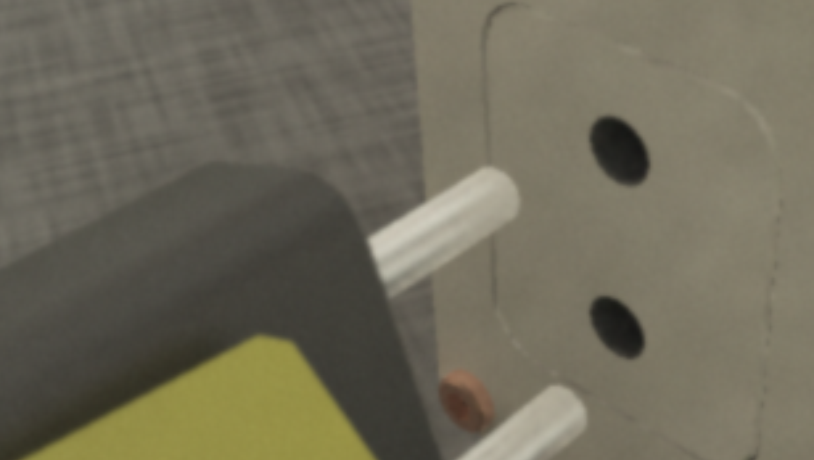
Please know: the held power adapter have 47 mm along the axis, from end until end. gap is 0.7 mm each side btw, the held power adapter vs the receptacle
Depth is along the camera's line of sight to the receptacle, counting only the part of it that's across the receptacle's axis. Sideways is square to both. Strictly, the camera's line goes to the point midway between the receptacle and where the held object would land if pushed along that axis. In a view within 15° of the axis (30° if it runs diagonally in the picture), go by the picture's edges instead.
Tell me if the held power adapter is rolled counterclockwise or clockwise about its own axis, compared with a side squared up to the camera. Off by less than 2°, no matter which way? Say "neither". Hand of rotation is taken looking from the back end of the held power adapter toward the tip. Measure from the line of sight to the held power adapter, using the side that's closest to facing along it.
Clockwise

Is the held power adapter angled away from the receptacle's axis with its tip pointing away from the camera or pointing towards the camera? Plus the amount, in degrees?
0°

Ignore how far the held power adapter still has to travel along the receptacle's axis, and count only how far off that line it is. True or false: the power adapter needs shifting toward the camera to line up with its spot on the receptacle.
False

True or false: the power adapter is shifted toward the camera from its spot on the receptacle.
True

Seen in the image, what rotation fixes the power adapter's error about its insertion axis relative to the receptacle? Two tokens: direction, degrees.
clockwise 20

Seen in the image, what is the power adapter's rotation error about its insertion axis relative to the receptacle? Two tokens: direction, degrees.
anticlockwise 20

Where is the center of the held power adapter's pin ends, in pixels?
(537, 300)

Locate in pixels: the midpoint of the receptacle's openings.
(618, 243)

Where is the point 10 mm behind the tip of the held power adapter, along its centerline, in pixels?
(444, 367)

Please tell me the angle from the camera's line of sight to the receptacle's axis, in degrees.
52

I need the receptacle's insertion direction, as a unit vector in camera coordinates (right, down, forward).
[0.65, -0.39, 0.66]

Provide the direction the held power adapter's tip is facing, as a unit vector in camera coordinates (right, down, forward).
[0.65, -0.39, 0.66]

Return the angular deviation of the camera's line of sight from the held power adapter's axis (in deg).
56

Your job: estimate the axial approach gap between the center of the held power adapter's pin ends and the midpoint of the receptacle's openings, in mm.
14

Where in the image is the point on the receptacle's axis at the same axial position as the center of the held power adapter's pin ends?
(507, 322)

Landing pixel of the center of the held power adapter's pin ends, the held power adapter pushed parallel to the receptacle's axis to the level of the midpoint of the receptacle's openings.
(648, 220)
